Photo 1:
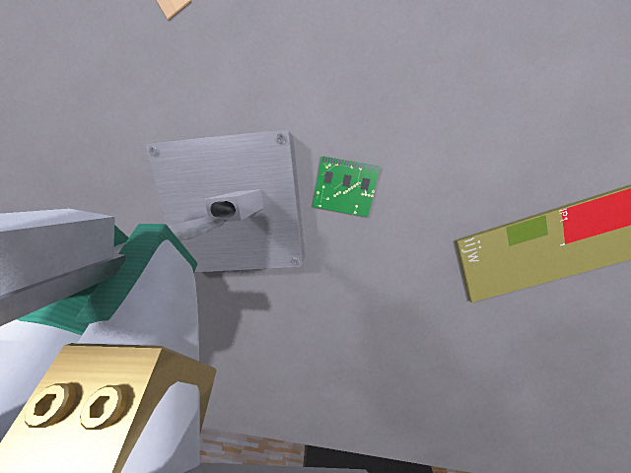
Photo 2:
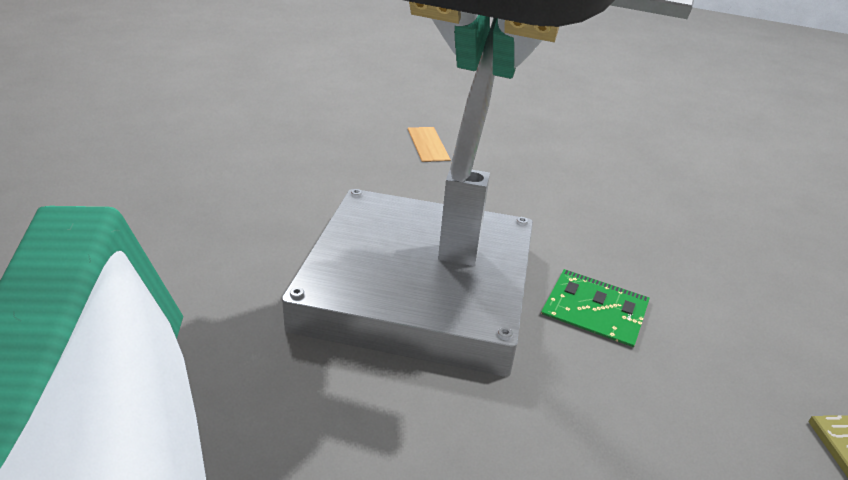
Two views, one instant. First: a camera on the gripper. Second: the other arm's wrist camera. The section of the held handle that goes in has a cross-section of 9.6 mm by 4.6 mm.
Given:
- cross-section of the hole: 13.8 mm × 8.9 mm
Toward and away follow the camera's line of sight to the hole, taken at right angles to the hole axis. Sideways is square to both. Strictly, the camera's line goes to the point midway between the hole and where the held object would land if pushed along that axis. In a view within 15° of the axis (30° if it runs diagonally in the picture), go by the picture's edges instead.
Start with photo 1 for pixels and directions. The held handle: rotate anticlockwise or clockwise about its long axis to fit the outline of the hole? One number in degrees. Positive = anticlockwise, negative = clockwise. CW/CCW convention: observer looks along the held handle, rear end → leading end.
15.7
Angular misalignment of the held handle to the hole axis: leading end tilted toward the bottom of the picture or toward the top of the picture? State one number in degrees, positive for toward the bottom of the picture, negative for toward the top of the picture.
2.5
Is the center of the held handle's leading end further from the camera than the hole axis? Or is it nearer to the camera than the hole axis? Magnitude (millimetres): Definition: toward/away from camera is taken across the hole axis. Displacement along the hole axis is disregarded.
5.1 mm further
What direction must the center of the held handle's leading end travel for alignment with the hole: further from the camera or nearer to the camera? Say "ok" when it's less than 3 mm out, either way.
nearer
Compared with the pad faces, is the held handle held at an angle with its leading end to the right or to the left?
left
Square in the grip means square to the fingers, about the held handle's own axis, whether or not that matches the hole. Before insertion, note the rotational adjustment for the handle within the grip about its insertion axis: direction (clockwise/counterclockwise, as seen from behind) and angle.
Counterclockwise, 10.4°
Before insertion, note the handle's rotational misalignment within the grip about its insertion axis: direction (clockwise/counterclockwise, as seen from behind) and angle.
Clockwise, 10.4°
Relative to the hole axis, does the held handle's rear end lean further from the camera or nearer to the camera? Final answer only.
nearer
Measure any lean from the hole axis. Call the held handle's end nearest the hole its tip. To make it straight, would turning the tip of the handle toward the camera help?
Yes
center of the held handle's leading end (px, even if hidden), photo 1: (217, 220)
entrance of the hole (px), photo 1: (222, 209)
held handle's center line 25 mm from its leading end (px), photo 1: (196, 227)
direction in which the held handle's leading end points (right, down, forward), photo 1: [-0.05, -0.19, 0.98]
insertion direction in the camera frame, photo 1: [0.06, -0.28, 0.96]
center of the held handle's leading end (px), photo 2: (458, 179)
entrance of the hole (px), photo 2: (468, 176)
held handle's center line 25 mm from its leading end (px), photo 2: (471, 126)
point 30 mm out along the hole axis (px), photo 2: (476, 112)
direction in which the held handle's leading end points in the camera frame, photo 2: [-0.20, 0.83, 0.52]
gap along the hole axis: 0.5 mm
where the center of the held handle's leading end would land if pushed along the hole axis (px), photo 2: (458, 180)
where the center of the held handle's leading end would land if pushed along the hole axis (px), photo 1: (218, 219)
